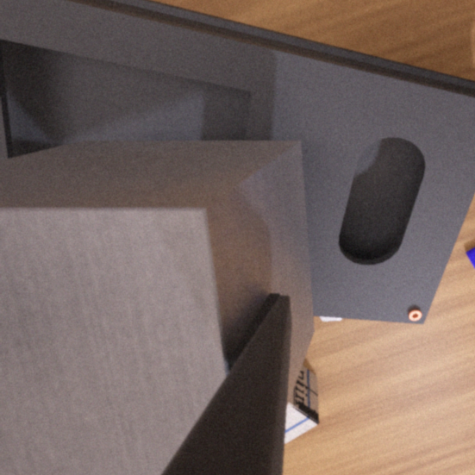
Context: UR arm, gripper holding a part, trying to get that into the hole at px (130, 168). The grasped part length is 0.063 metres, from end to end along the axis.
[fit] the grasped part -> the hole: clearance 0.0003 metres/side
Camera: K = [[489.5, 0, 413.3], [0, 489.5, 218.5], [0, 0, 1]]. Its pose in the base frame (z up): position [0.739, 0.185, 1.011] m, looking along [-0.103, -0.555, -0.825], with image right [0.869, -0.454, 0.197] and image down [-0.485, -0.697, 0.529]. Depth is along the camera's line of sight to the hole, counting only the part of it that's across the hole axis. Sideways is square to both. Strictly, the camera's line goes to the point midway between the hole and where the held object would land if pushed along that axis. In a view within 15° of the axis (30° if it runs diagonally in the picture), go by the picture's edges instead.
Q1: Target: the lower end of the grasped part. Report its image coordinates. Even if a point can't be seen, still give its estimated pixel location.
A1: (207, 241)

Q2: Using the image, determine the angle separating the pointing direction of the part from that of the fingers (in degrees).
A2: 0

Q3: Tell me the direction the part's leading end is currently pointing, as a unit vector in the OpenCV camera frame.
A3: [0.00, -0.31, 0.95]

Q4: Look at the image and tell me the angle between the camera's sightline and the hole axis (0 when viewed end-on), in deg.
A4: 31

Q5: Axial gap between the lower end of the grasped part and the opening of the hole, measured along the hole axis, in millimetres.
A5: 14 mm

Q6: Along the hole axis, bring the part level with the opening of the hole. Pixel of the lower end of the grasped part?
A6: (214, 215)

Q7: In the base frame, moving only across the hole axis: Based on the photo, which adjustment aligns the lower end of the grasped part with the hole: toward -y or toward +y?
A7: +y

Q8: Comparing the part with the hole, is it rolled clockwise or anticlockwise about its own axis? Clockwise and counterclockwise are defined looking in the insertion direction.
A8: anticlockwise

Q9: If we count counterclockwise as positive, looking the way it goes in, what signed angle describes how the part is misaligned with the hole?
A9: 15°

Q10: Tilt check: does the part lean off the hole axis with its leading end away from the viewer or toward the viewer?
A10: away

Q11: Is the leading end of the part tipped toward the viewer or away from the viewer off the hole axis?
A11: away

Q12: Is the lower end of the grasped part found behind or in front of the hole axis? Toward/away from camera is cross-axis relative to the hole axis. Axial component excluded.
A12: behind

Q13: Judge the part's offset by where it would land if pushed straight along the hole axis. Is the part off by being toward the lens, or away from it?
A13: Away from the lens, 6 mm.

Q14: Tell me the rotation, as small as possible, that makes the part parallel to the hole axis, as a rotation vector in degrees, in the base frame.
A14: [18, 3, 0]

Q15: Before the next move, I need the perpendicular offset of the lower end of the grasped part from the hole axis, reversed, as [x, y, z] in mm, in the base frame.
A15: [-8.0, 24.6, 0.0]
